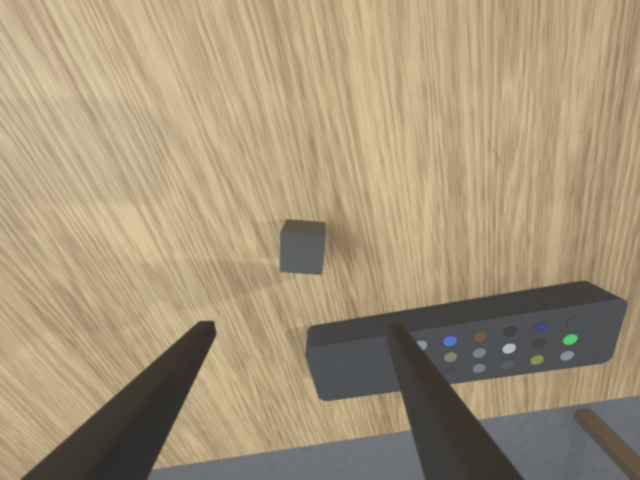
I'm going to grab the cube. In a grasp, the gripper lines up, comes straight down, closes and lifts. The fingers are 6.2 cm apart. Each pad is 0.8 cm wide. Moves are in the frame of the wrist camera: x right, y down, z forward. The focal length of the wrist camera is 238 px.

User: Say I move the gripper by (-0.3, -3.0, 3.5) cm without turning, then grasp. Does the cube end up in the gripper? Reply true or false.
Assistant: true
